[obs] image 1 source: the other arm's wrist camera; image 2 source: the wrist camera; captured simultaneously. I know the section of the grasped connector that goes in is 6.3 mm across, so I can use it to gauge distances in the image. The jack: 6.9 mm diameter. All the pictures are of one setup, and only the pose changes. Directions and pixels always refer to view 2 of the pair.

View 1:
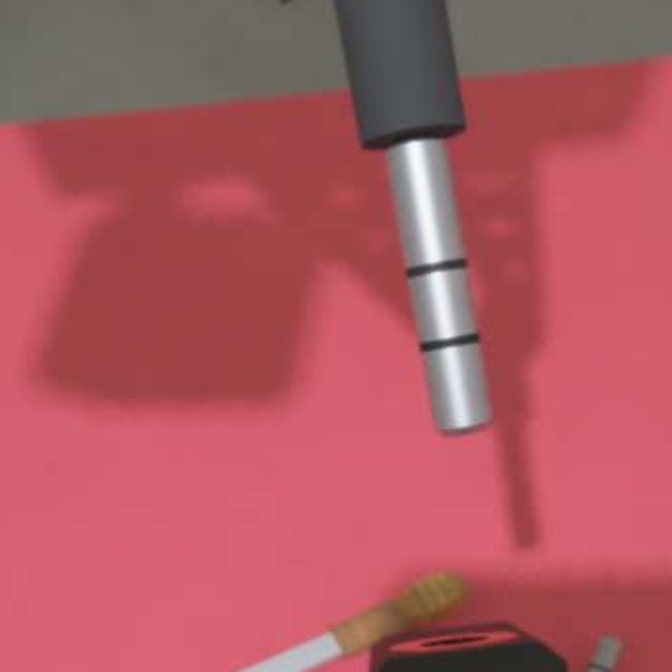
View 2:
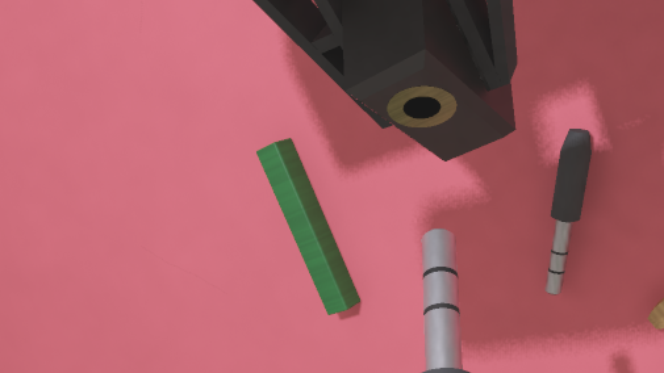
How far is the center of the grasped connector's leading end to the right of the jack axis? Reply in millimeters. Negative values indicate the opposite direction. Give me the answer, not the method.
1.4
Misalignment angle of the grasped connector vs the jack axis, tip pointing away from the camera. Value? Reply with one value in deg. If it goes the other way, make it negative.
11
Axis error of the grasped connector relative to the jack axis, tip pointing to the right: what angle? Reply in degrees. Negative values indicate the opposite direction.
2

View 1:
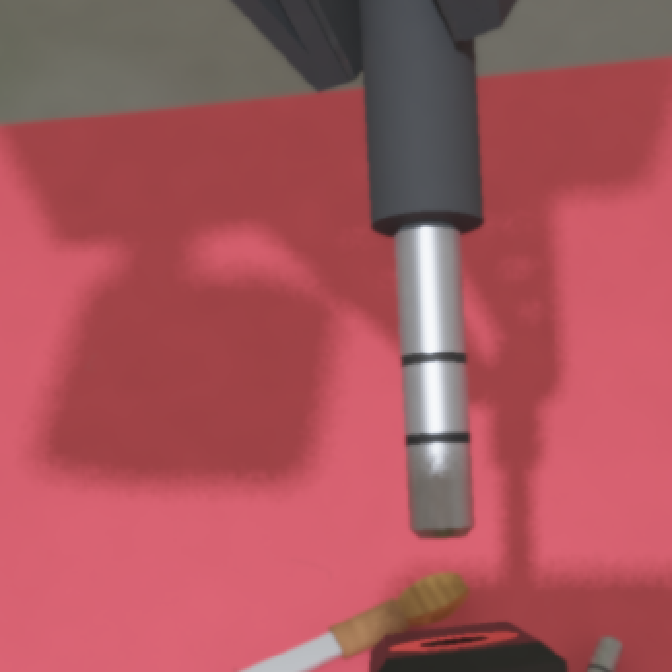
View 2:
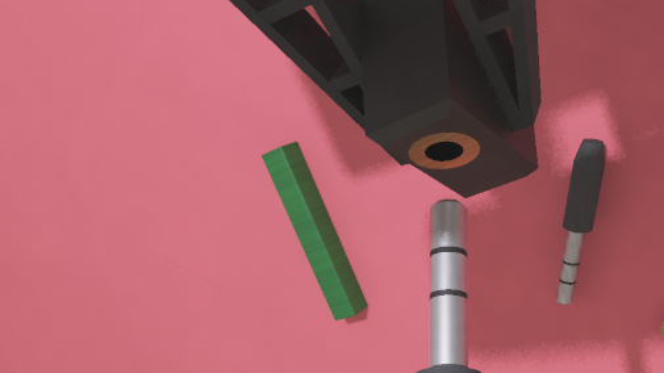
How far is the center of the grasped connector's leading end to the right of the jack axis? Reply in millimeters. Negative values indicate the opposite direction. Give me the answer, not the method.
0.0
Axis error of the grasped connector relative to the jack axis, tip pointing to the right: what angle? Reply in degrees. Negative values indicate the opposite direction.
4
